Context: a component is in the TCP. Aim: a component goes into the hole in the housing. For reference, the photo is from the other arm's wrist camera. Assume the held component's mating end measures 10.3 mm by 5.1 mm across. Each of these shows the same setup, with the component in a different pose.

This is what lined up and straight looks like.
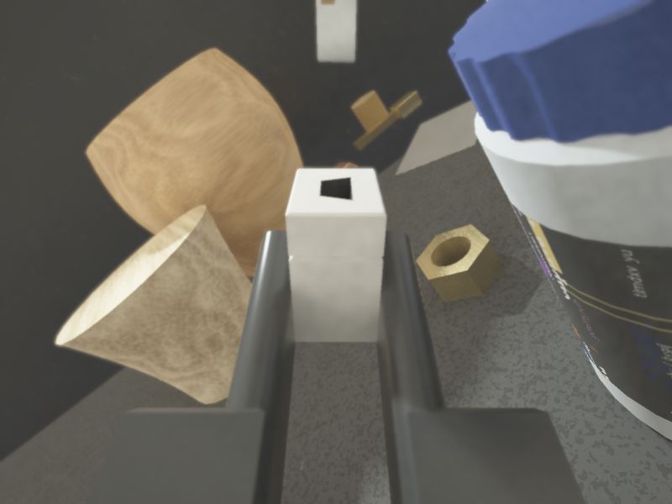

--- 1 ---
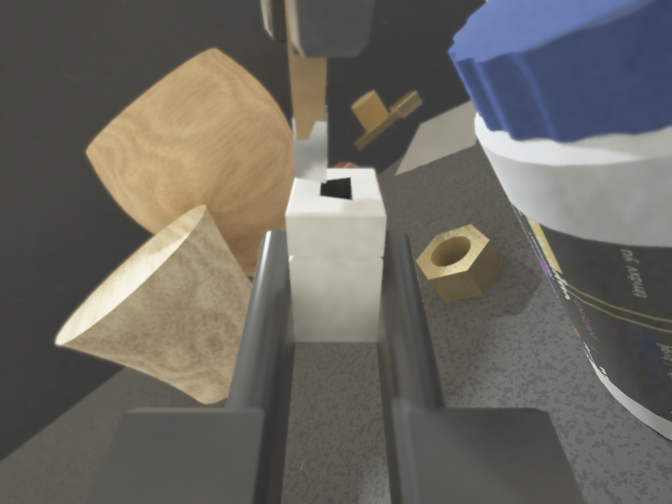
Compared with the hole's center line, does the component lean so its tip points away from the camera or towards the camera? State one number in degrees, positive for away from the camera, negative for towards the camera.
3

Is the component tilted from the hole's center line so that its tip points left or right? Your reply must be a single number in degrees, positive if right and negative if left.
-1
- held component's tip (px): (311, 170)

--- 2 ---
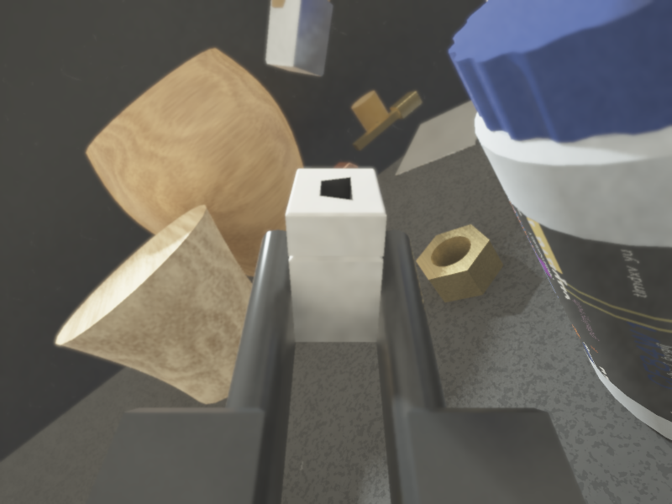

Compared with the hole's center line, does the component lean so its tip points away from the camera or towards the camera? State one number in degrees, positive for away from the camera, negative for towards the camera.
-10

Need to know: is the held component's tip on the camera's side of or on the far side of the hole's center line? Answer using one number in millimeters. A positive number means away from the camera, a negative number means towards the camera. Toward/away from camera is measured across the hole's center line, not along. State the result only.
-1.8

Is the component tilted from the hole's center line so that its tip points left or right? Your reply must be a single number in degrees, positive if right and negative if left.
-10
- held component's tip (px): (293, 69)

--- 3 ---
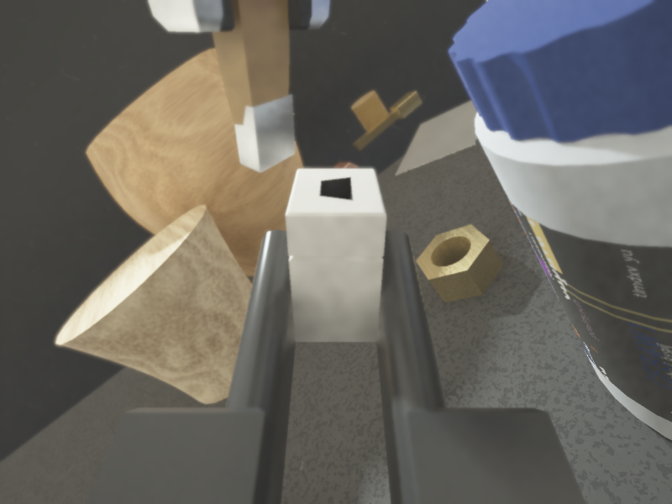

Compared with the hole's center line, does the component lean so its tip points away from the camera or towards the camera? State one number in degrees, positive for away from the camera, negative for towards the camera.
2

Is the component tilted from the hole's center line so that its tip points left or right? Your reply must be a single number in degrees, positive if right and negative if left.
0
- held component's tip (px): (266, 160)

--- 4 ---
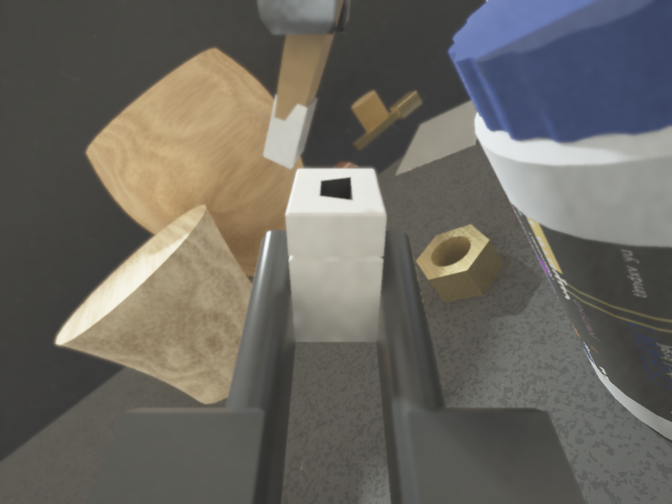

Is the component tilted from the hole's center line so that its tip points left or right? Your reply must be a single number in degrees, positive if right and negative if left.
-17
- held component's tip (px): (282, 155)
